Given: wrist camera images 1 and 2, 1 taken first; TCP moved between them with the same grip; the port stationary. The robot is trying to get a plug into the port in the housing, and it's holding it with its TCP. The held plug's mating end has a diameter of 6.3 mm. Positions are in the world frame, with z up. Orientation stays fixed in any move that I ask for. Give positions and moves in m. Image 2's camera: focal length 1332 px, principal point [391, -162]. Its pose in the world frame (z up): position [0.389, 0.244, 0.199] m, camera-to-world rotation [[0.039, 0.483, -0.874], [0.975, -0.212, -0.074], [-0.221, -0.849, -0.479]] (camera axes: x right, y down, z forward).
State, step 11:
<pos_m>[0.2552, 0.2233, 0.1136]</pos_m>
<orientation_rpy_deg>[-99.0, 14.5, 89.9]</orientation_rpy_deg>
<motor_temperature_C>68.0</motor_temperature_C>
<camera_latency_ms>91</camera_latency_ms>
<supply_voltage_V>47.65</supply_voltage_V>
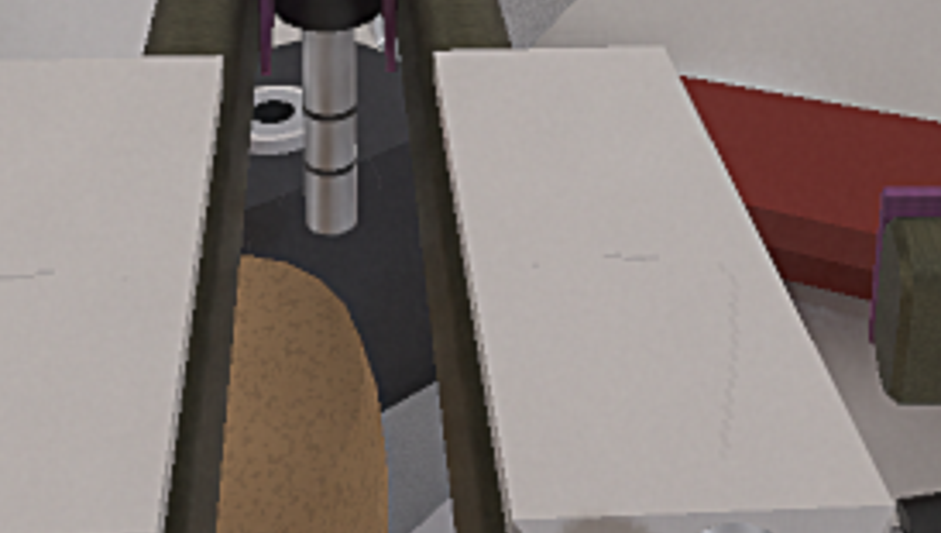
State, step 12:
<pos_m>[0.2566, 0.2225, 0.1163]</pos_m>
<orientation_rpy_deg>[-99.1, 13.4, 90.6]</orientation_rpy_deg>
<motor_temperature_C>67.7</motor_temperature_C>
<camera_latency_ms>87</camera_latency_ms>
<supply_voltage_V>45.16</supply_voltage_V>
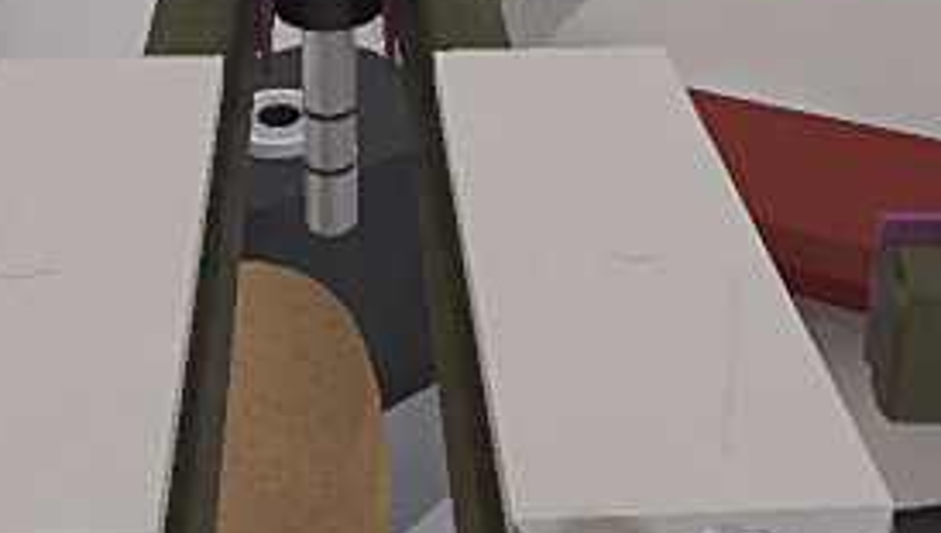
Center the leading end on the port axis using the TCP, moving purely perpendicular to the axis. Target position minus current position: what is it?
[-0.0328, -0.0089, -0.0034]
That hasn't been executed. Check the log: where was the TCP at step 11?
[0.2552, 0.2233, 0.1136]
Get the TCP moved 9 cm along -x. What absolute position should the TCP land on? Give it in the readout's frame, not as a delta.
[0.1666, 0.2225, 0.1163]
